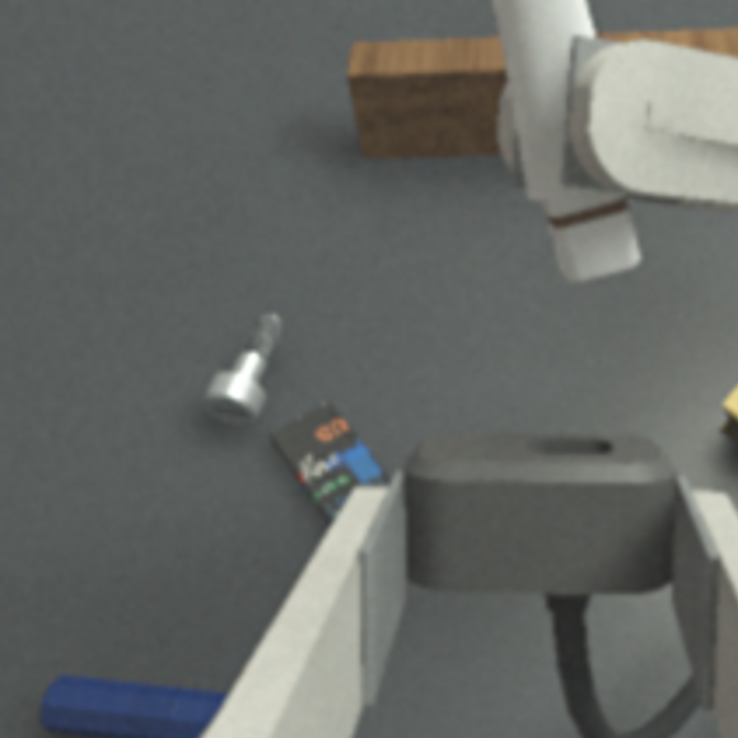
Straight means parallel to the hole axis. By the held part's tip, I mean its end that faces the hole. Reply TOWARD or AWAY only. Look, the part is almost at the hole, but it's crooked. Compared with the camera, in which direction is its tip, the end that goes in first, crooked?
AWAY
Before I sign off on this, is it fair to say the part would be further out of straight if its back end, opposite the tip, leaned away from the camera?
No
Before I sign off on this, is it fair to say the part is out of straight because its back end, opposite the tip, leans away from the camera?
No
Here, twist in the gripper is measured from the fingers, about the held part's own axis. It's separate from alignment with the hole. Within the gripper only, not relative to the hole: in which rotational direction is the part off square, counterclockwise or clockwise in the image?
Clockwise
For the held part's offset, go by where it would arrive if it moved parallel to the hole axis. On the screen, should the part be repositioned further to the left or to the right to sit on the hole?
It should be repositioned further to the left.
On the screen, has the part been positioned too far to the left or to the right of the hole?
It has been positioned too far to the right.
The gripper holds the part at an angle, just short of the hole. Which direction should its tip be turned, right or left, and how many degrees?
Left, 13 degrees
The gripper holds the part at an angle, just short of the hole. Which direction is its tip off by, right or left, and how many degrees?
Right, 13 degrees
